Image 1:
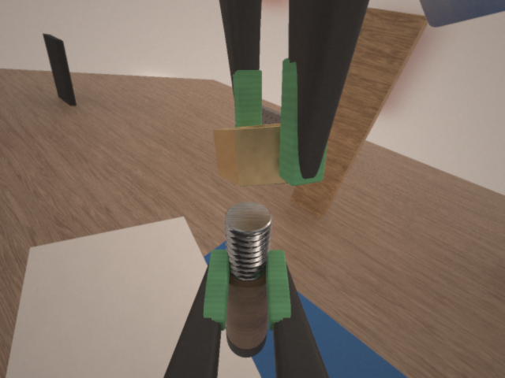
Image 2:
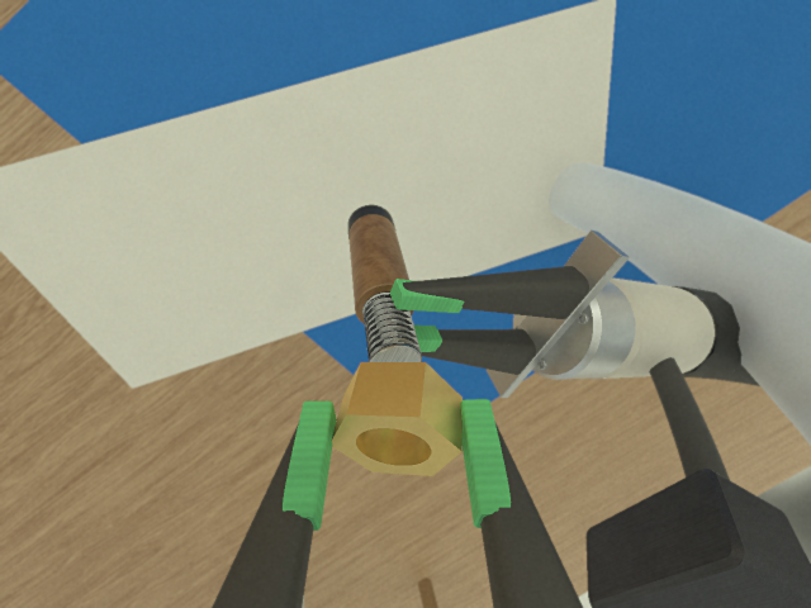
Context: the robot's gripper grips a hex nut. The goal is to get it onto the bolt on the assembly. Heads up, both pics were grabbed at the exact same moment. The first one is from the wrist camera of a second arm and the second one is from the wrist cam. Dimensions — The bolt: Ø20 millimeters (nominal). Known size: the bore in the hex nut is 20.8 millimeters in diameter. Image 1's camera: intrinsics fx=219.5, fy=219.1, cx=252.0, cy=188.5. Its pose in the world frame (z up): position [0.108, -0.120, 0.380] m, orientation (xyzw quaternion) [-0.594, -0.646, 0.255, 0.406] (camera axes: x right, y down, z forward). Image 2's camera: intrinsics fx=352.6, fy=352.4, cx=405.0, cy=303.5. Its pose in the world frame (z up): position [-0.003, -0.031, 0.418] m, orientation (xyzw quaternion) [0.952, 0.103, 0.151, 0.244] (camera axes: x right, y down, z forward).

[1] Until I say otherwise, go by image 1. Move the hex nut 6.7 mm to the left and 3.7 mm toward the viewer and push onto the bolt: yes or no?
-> No. Swing the hex nut's back end 6.3° to the right and 15.2° toward the viewer, pivoting on its leading end. Then make that move, and slide it straight on.
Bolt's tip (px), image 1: (248, 215)
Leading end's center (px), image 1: (267, 172)
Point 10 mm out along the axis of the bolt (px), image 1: (248, 194)
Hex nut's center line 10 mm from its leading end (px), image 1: (265, 145)
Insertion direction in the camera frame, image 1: [-0.02, 0.84, 0.55]
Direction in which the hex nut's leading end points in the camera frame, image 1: [0.08, 0.95, 0.30]
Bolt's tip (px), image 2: (396, 364)
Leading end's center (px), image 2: (401, 395)
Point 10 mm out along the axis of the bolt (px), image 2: (400, 387)
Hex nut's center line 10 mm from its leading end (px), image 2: (396, 424)
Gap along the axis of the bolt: 17.9 mm
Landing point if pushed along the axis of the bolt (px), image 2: (393, 351)
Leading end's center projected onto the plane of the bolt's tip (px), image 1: (264, 210)
